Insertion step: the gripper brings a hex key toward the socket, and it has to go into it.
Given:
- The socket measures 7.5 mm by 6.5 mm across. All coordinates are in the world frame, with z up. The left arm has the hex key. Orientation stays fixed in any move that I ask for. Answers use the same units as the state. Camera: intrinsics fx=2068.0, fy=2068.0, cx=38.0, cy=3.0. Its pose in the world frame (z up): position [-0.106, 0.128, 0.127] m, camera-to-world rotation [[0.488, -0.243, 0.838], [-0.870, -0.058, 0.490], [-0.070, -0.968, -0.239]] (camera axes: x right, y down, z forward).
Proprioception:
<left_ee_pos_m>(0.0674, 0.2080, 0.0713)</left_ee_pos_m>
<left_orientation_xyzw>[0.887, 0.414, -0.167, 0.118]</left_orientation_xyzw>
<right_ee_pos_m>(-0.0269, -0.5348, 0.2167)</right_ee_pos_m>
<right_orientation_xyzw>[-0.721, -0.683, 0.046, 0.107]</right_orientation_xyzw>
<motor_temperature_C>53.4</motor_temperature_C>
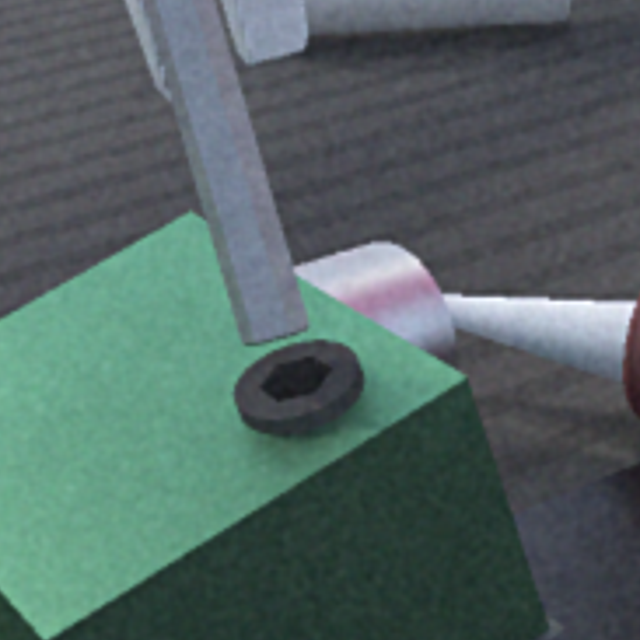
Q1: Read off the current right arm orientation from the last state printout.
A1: [-0.721, -0.683, 0.046, 0.107]
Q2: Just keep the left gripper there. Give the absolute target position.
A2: (0.0674, 0.2080, 0.0713)
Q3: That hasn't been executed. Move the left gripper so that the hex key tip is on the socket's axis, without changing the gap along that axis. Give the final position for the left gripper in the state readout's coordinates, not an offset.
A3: (0.0665, 0.2070, 0.0713)
